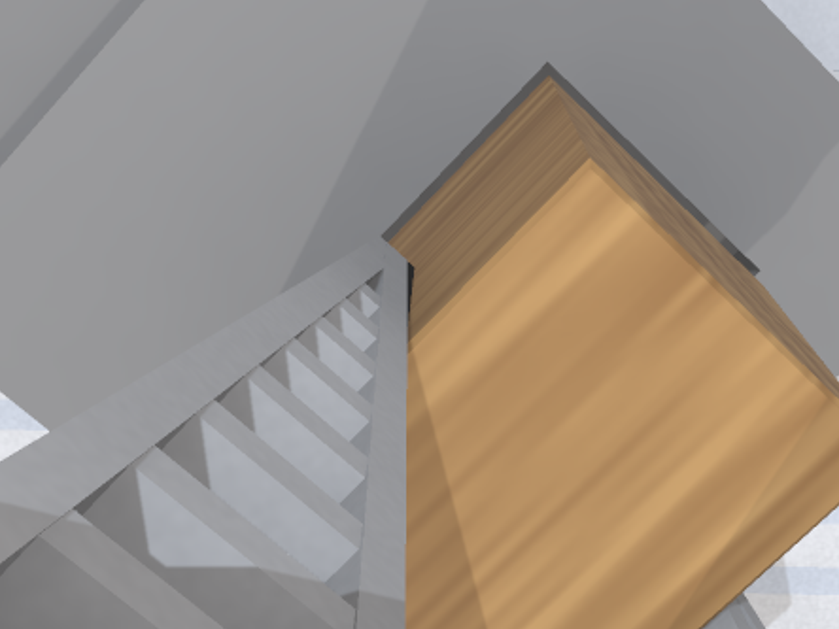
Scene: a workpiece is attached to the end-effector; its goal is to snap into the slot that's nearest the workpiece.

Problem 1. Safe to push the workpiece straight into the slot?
Yes. It's lined up and straight, so push it straight in.
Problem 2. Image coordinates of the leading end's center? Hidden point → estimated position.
(487, 353)
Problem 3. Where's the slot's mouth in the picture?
(489, 336)
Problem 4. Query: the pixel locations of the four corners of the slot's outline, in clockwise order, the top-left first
(547, 61), (760, 270), (436, 581), (222, 401)
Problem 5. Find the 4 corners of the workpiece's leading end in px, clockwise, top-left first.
(548, 81), (756, 284), (432, 595), (223, 419)
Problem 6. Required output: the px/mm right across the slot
8.1
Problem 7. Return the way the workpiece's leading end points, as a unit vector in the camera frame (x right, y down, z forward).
[-0.03, -0.31, 0.95]
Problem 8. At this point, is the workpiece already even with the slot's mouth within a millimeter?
no
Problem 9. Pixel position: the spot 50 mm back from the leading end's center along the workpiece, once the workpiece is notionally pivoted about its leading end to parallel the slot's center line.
(499, 539)
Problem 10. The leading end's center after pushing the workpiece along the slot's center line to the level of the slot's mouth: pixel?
(485, 334)
